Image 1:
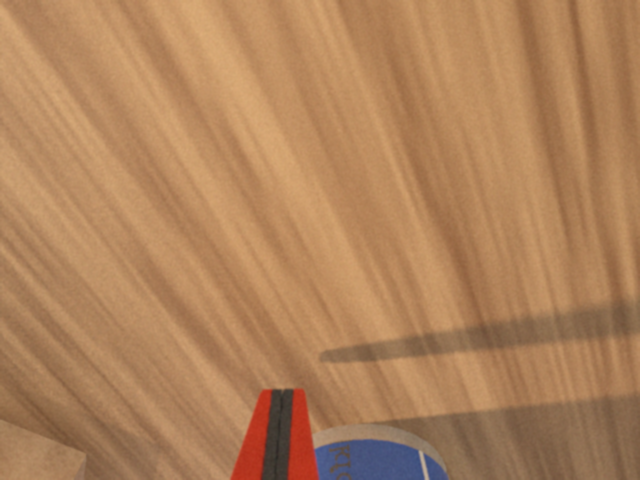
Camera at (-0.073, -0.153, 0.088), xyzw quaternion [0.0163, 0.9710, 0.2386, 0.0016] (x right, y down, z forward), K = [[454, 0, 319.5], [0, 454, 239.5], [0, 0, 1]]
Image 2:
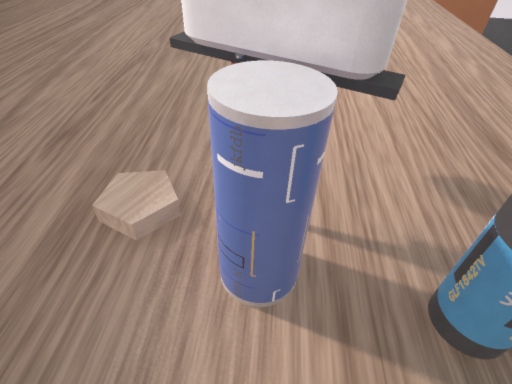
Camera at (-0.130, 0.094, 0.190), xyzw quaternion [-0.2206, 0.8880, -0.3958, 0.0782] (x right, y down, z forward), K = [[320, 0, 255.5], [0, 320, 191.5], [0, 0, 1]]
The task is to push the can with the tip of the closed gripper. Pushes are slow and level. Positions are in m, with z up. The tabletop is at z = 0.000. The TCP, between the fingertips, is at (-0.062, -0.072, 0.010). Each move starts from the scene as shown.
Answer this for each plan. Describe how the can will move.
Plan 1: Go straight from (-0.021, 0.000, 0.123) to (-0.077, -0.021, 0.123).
It starts to tip over.
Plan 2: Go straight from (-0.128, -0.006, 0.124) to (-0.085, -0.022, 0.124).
It starts to tip over.
